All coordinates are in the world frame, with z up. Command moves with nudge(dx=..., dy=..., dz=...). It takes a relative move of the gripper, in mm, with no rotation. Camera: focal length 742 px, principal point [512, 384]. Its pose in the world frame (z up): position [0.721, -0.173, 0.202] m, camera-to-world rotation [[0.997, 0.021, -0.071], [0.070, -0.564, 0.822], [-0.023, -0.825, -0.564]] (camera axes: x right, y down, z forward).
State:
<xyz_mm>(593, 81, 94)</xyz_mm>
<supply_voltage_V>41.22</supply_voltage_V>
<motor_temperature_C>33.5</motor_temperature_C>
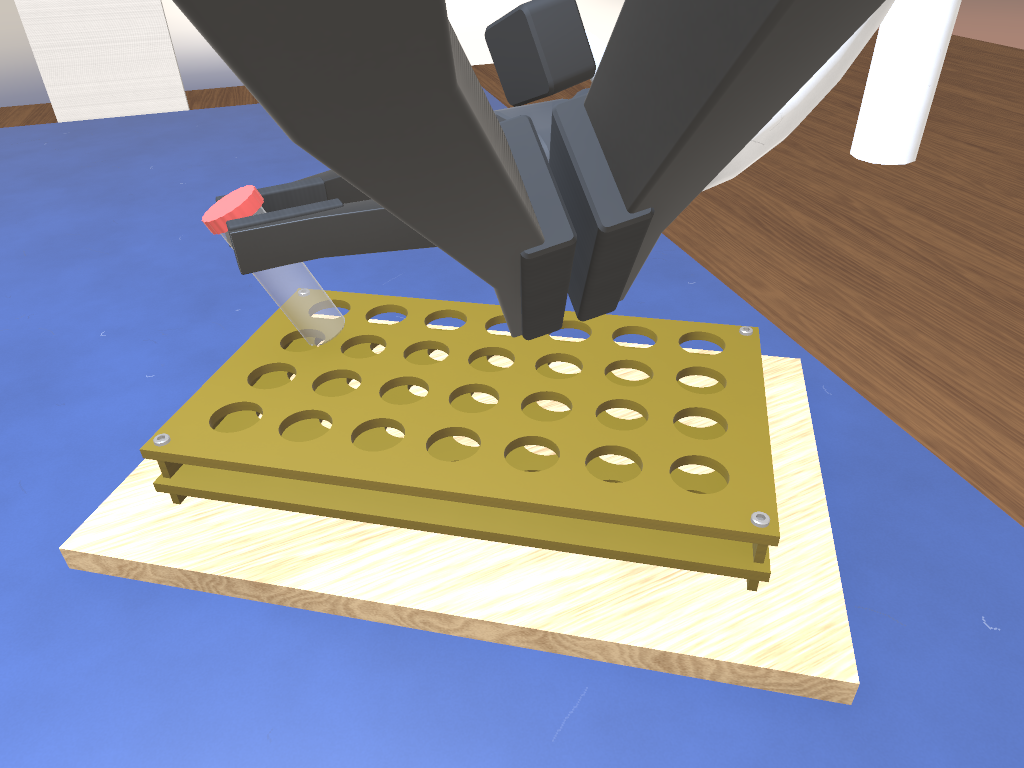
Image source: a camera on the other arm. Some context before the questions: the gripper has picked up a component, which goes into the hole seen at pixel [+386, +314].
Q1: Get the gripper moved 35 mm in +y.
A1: nudge(dx=0, dy=35, dz=0)
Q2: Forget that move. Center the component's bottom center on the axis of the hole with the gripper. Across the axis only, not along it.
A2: nudge(dx=19, dy=28, dz=0)
